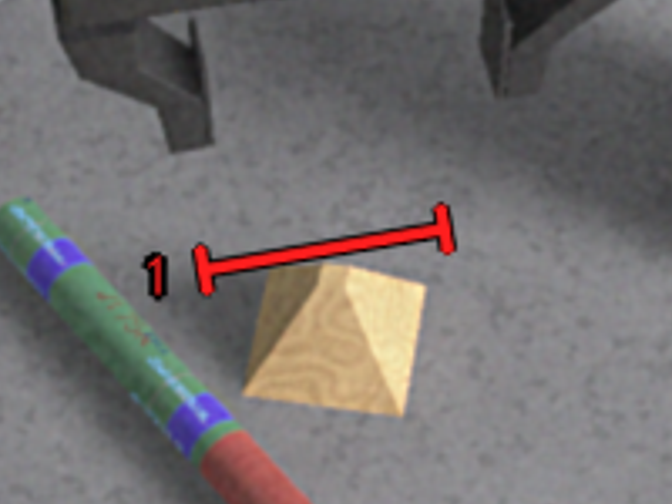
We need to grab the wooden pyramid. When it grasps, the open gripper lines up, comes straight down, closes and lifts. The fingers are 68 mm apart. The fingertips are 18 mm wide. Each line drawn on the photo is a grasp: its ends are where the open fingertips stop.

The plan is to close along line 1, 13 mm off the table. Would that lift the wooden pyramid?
No.
